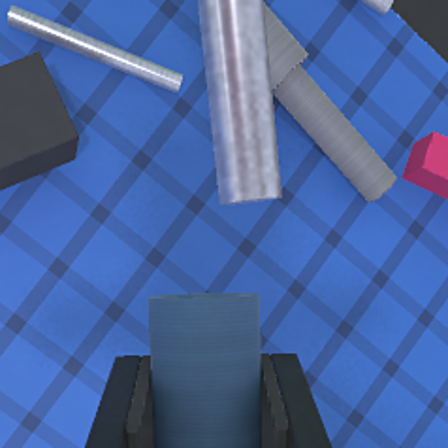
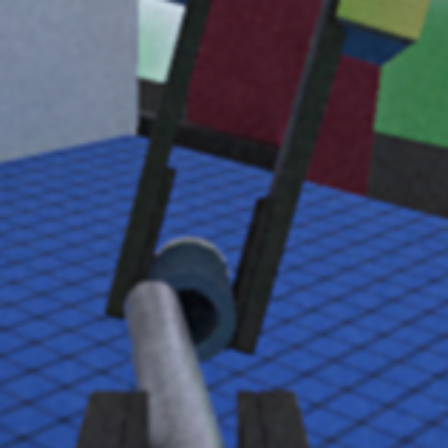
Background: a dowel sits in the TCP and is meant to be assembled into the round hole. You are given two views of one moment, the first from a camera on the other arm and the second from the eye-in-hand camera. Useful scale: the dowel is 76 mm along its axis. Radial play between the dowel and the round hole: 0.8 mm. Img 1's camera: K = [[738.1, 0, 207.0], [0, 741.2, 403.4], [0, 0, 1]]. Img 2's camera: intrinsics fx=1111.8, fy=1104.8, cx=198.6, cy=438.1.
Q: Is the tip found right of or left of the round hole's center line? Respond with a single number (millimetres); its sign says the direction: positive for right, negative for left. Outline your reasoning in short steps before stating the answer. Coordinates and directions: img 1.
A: Tip at (250, 201), round hole at (203, 295)
Gap along the axis ≈ 12.3 mm
Pushed straight in, it lands at (252, 295)
Its miss has a component of 48.6 px right
Scale that way ≈ 7.26 px/mm
Offset = 48.6 / 7.26 = 6.7 mm
=> 6.7
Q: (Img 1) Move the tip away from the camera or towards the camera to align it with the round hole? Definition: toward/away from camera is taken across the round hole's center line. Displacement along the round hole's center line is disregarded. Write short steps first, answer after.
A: Img 1: tip at (250, 201), round hole at (203, 295)
Img 2: tip at (152, 307), round hole at (187, 319)
Let g be the gap along the axis, d the offset away from img 1's camera, and s the offset to the right in img 1
s ≈ 6.7 mm
In img 1 it looks 12.1 mm out along the axis: 1.0 g + 0.05 d = 12.1
In img 2 it looks -1.8 mm out along the axis: 0.25 g + 0.93 d - 0.27 s = -1.8
Solving: g = 12.3 mm, d = -3.3 mm
=> away
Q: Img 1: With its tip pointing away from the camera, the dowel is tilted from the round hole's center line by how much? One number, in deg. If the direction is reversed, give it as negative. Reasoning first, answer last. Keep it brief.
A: Tip at (250, 201)
20 mm back along its center line: (234, 38)
If it were straight, that would be at (248, 37)
The difference has a component of 0.8 px towards the camera
At about 2.28 px/mm, that's 0.8 / 2.28 = 0.4 mm
Its rear end leans asin(0.4 / 20) = 1° that way, so its tip points away from the camera
=> 1
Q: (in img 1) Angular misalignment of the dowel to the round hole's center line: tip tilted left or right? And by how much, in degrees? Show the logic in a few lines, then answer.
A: Tip at (250, 201)
20 mm back along its center line: (234, 38)
If it were straight, that would be at (248, 37)
The difference has a component of 14.2 px left
At about 7.9 px/mm, that's 14.2 / 7.9 = 1.8 mm
Its rear end leans asin(1.8 / 20) = 5° that way, so its tip points right
=> right, 5°
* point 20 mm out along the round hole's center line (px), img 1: (199, 145)
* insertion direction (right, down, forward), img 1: [0.03, 0.98, 0.20]
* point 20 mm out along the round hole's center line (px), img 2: (187, 353)
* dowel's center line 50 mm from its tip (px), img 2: (178, 419)
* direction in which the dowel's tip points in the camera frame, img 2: [-0.10, -0.36, 0.93]
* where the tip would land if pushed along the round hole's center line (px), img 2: (154, 289)
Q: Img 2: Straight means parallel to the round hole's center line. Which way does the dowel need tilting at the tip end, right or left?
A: Right
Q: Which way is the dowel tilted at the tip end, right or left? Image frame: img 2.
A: Left
